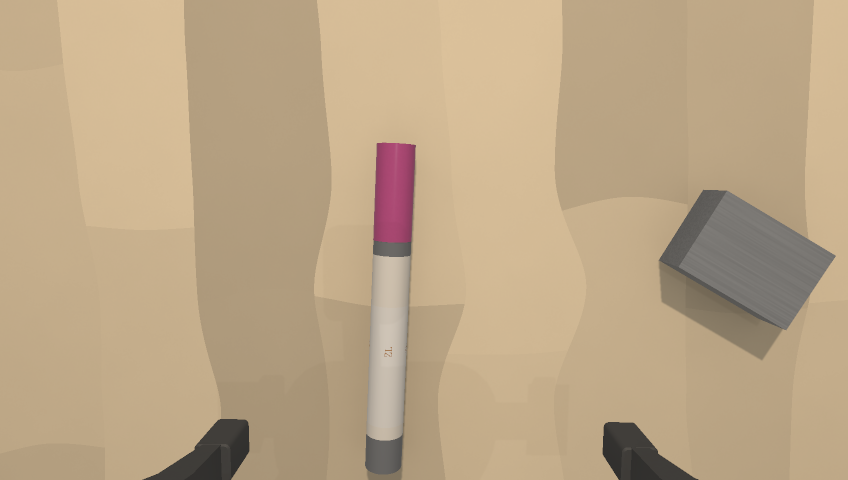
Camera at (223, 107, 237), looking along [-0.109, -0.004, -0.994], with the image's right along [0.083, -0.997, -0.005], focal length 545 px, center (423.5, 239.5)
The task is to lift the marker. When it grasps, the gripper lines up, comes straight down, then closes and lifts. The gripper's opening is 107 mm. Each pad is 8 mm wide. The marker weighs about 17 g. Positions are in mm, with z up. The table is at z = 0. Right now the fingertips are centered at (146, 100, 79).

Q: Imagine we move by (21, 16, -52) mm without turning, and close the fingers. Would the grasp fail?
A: Yes.

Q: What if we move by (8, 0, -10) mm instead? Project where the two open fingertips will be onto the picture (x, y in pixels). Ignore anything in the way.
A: (260, 397) and (595, 400)
